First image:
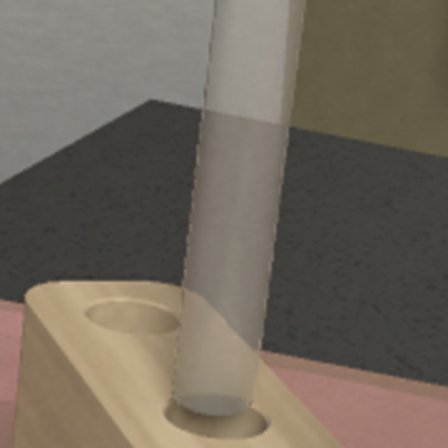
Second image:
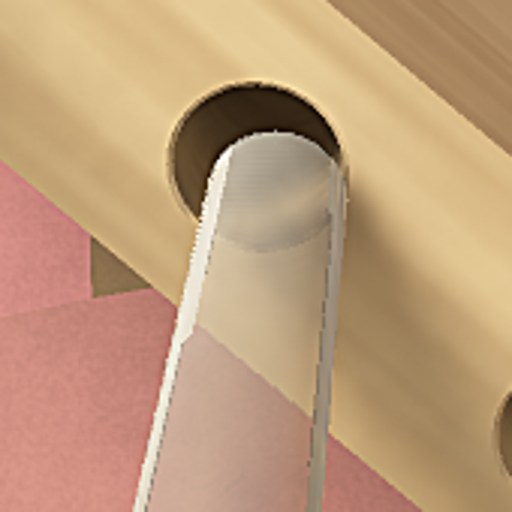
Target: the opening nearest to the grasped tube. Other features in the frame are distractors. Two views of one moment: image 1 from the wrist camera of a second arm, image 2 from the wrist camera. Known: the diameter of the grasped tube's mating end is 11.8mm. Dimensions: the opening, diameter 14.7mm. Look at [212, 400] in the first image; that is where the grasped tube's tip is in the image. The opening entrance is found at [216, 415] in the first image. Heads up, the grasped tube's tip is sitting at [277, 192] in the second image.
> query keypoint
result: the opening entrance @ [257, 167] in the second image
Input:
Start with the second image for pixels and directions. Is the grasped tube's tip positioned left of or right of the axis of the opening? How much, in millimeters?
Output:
Right, 2 mm
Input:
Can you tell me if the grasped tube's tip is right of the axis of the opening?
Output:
Yes
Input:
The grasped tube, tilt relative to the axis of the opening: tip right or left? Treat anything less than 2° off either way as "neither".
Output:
neither
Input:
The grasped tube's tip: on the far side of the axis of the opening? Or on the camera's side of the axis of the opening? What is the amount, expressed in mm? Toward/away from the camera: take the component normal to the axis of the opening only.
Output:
Far side, 1 mm
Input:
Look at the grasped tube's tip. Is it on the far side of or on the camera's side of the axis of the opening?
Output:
Far side
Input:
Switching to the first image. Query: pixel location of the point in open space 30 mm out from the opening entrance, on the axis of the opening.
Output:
[244, 217]
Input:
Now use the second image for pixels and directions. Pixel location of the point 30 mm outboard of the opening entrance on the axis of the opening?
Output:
[221, 320]
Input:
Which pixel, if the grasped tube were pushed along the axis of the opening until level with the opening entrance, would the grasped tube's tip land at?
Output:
[278, 187]
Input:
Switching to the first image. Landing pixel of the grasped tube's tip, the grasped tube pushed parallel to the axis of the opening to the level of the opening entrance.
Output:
[211, 408]
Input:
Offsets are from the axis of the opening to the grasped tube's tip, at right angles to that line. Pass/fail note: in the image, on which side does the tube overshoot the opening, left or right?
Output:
Left
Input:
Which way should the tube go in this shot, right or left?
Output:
It should go right.
